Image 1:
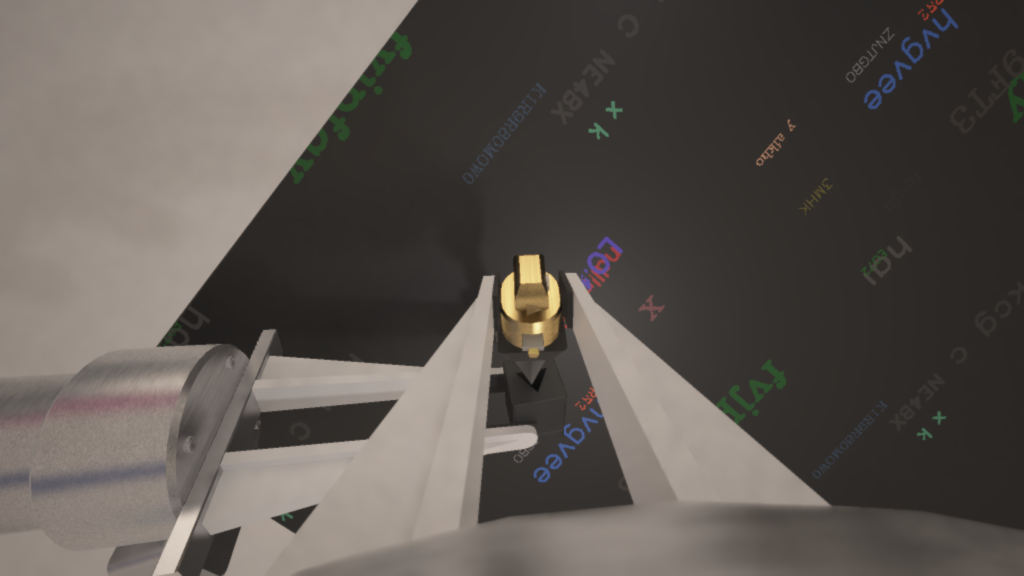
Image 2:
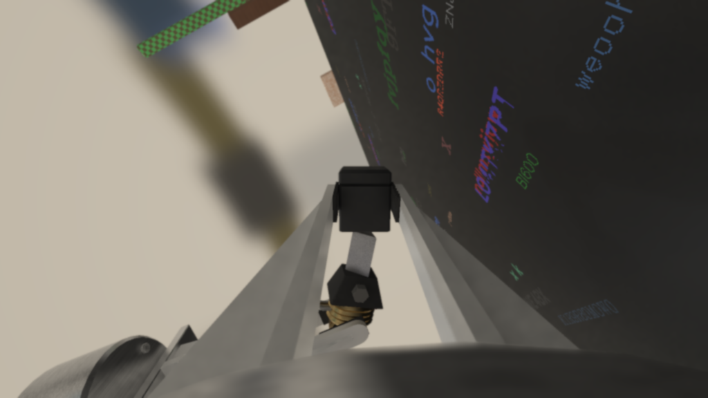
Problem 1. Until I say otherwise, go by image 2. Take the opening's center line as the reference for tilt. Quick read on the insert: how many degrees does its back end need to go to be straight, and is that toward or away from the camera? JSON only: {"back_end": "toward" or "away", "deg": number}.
{"back_end": "away", "deg": 3}

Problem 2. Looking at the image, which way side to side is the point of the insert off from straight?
Right

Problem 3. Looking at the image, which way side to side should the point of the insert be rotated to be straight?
Left

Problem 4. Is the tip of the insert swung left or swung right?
It's swung right.

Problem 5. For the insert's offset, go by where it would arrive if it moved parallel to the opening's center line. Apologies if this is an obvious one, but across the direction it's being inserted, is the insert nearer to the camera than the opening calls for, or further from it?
nearer

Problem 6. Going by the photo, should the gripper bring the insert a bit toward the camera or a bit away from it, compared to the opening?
A bit away from the camera, 0.7 mm.

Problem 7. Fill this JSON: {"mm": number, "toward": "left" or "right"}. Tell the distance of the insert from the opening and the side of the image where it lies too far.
{"mm": 1.4, "toward": "right"}
